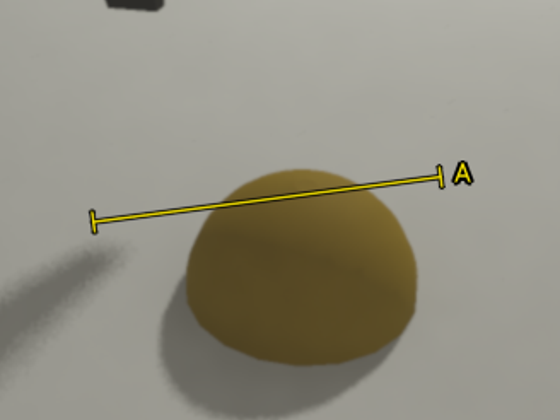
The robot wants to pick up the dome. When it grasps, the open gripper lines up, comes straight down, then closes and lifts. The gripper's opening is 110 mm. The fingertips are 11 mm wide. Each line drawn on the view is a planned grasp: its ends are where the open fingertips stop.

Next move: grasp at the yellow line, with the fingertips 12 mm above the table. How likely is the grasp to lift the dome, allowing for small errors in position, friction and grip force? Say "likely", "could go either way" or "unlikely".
unlikely
